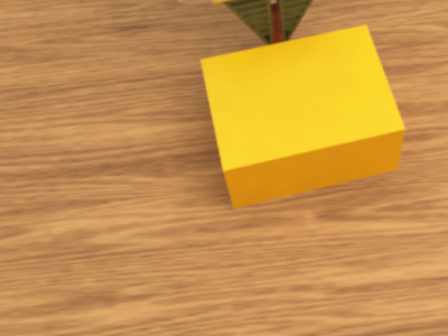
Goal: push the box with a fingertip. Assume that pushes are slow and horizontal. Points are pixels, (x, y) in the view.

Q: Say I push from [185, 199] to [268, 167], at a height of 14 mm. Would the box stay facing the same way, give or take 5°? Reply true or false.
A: false
